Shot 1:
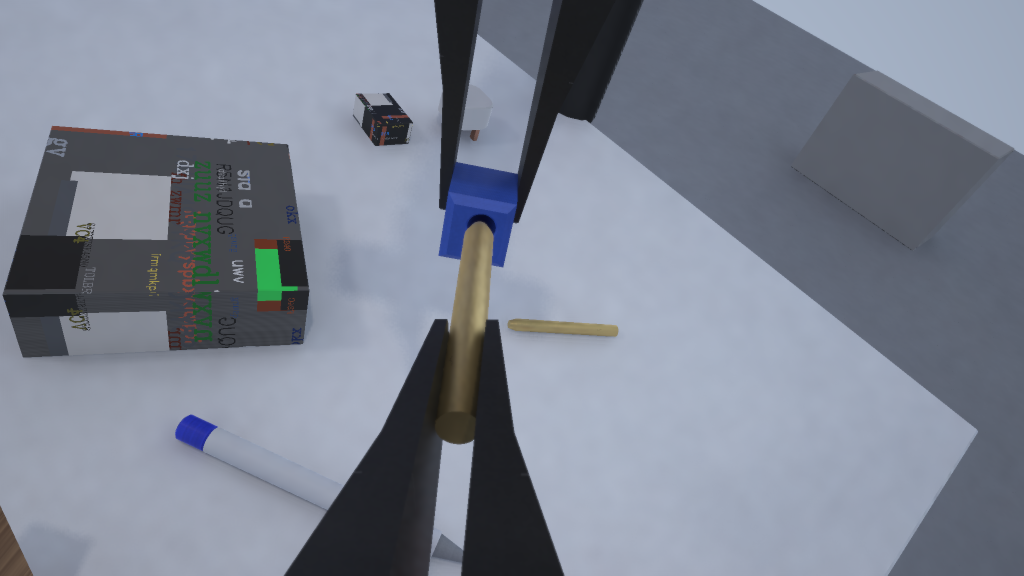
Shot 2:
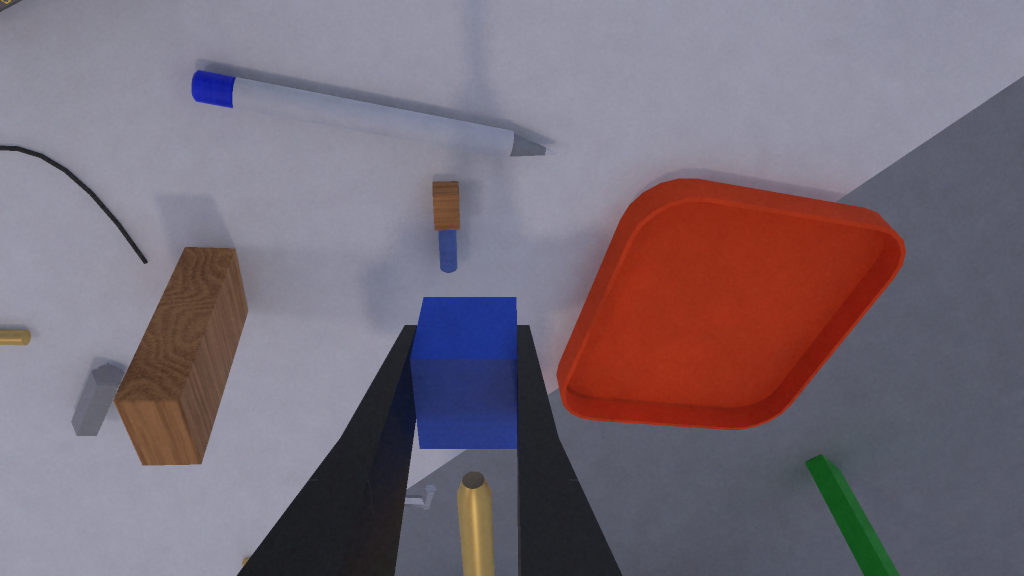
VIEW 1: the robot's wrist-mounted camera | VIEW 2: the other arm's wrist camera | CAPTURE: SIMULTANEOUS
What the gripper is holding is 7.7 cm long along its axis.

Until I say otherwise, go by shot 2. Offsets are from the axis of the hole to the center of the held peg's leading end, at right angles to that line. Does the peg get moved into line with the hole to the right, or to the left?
right

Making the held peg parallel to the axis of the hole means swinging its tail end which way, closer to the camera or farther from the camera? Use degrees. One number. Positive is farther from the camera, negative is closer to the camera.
0

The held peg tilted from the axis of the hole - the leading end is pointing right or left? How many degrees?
Left, 1°

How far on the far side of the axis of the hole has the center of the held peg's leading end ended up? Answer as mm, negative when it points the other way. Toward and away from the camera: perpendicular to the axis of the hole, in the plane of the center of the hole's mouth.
-5.1
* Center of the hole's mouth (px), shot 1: x=481, y=228
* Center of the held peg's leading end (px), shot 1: x=479, y=229
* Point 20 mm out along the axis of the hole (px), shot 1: x=476, y=261
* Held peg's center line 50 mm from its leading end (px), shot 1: x=467, y=336
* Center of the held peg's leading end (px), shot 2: x=473, y=479
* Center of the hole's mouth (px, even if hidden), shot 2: x=475, y=427
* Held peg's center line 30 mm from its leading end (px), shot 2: x=478, y=561
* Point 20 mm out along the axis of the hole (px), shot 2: x=478, y=488
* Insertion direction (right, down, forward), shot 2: [0.00, -0.85, -0.53]
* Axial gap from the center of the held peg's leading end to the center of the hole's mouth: 11.2 mm
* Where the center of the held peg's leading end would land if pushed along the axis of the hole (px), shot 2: x=471, y=444
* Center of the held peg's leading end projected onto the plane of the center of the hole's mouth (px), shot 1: x=481, y=212
